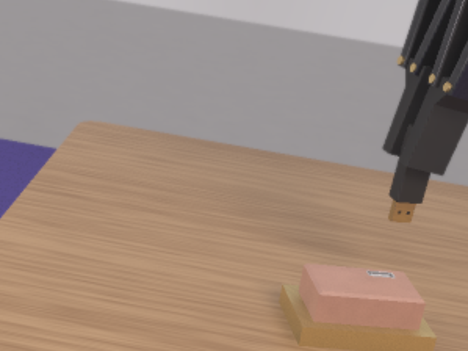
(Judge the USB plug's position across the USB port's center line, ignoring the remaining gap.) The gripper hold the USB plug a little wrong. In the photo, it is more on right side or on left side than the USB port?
Right side
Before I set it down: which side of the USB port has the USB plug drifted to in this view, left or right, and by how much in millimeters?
Right, 2.8 millimeters
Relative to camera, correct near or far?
Near
